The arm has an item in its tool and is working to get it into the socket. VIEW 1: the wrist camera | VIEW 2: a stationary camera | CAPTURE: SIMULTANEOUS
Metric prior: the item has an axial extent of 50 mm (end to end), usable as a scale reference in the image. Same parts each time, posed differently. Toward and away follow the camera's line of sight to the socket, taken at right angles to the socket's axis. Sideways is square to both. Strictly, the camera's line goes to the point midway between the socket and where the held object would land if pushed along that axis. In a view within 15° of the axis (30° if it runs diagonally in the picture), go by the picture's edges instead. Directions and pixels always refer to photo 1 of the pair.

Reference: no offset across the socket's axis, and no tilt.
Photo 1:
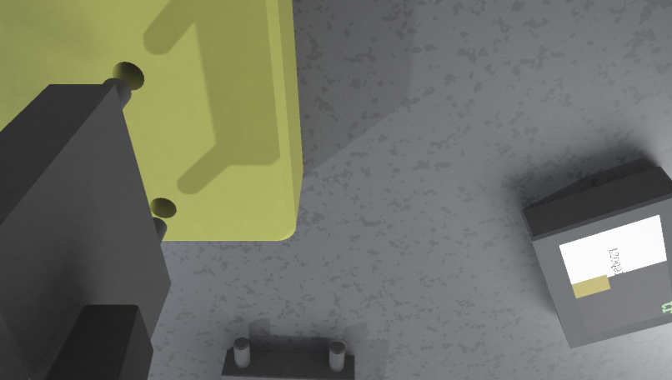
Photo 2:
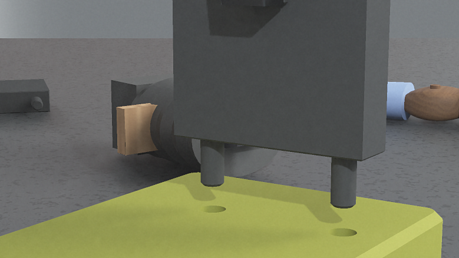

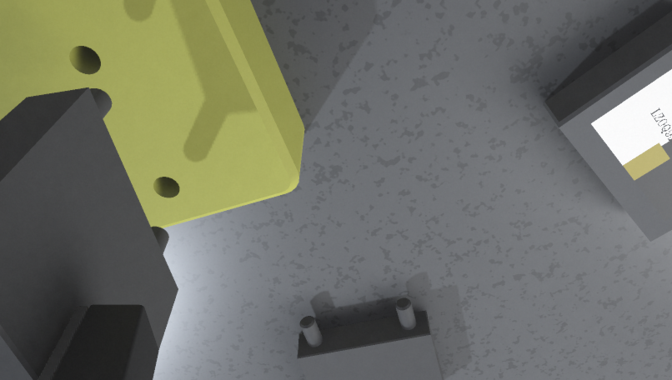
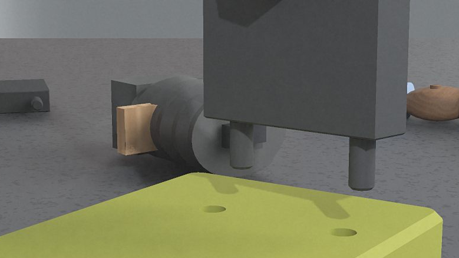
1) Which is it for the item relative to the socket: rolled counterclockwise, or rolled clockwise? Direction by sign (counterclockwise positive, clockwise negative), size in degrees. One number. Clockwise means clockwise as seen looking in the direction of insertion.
-9.6
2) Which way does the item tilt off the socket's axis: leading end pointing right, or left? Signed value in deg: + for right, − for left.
0.0
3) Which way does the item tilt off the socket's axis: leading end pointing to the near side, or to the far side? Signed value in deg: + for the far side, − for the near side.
2.2
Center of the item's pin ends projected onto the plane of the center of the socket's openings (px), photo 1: (144, 147)

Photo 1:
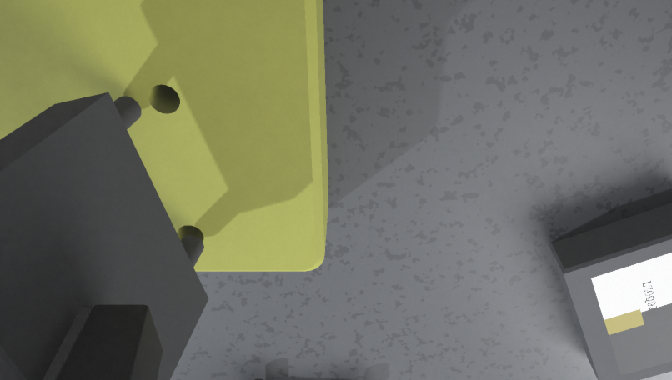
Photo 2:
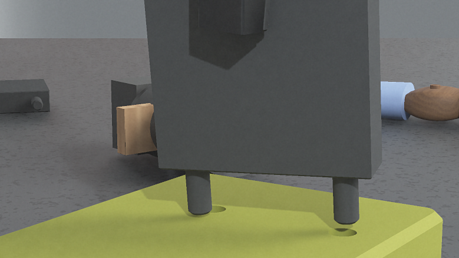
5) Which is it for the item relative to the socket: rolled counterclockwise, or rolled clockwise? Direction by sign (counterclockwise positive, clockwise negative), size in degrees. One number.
13.9
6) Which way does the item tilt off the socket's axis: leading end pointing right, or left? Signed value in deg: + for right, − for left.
5.1
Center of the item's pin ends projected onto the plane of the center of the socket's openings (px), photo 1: (165, 176)
